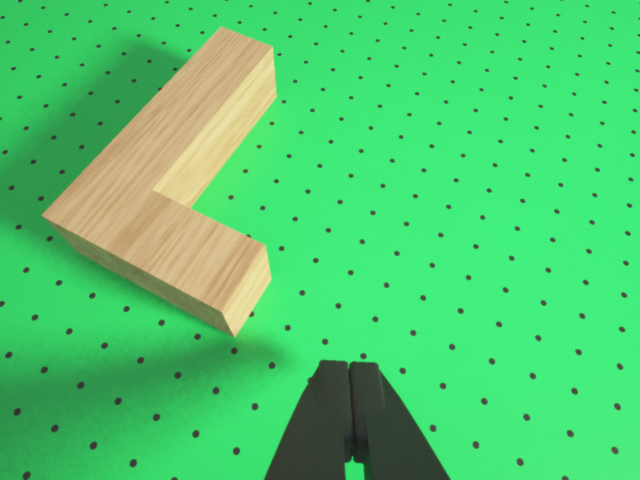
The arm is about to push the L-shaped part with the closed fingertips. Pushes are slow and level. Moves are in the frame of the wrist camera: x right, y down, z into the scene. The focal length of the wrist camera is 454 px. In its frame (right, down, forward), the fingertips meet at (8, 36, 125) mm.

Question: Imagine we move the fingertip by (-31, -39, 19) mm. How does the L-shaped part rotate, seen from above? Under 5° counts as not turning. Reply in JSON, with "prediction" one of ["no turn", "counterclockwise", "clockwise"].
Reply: {"prediction": "no turn"}

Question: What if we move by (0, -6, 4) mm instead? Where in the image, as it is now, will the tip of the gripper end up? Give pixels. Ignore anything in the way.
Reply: (347, 346)

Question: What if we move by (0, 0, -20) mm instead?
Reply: (353, 397)

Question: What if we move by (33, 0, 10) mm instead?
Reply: (457, 362)
